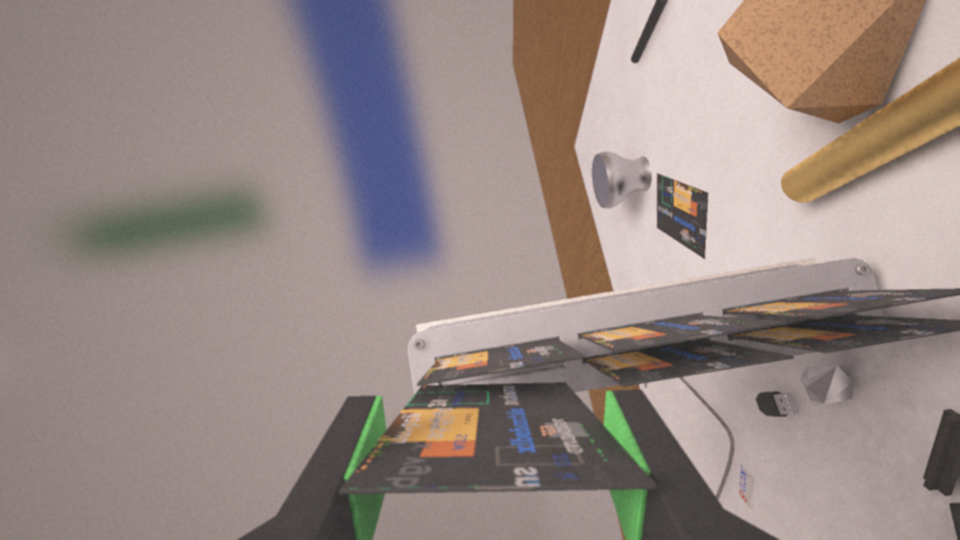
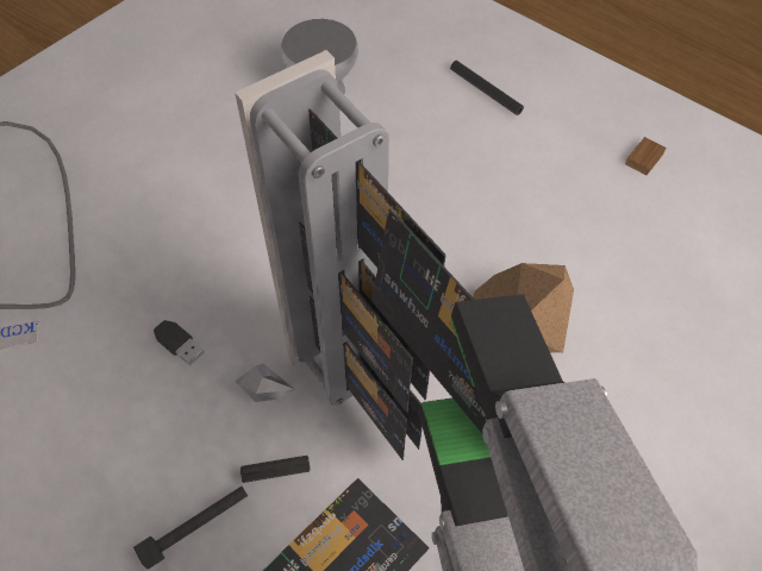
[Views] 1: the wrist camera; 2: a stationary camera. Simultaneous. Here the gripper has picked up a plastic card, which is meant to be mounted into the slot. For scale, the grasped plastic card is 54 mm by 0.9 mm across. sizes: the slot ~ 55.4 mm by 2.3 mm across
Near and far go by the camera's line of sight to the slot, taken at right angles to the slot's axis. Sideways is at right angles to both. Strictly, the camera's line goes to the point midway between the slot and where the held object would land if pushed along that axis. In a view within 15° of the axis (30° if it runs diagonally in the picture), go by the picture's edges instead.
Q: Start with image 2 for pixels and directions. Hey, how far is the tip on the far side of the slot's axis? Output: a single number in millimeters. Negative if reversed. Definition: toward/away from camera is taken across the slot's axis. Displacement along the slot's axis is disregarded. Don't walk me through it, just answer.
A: -2.8
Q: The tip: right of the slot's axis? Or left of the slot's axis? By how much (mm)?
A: Right, 3.0 mm
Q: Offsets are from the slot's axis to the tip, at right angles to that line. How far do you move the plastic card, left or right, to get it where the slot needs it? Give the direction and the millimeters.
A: 3.0 mm left
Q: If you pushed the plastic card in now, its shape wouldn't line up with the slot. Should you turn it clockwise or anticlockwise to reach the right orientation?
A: Turn it anticlockwise.
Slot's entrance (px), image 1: (502, 374)
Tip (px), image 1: (493, 384)
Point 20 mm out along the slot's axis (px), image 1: (503, 384)
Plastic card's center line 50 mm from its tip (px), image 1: (494, 425)
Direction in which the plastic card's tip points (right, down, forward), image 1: [0.03, 0.07, 1.00]
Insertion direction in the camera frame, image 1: [0.03, 0.07, 1.00]
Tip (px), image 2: (380, 257)
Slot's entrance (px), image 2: (337, 220)
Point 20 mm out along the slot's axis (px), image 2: (366, 254)
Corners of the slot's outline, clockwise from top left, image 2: (332, 175), (337, 172), (342, 259), (338, 261)
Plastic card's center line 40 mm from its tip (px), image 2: (445, 332)
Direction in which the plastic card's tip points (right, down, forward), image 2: [-0.58, -0.69, 0.44]
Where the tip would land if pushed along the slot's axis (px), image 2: (341, 212)
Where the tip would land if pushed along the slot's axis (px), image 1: (493, 372)
